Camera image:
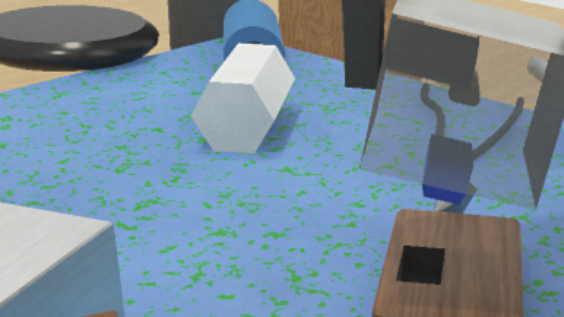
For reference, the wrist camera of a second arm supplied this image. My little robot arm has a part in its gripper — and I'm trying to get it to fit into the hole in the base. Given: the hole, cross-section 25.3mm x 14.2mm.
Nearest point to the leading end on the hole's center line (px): (426, 184)
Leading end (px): (441, 189)
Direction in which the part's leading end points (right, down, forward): [-0.23, 0.88, 0.42]
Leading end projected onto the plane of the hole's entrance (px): (435, 269)
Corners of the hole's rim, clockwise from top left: (403, 245), (445, 248), (440, 284), (395, 281)

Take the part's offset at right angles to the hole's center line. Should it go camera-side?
No.

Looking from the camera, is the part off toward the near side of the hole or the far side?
Near side

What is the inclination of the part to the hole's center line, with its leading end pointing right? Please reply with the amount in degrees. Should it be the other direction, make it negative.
-9.6

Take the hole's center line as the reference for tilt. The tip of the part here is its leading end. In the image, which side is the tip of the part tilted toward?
Left

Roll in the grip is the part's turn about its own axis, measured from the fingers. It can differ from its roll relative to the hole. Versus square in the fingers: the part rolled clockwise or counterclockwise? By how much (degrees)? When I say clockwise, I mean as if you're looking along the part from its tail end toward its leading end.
0.2 deg counterclockwise
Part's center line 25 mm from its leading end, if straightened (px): (446, 111)

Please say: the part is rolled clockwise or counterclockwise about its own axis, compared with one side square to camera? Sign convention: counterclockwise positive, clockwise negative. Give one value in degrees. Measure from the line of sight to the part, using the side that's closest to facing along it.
3.7
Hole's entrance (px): (421, 264)
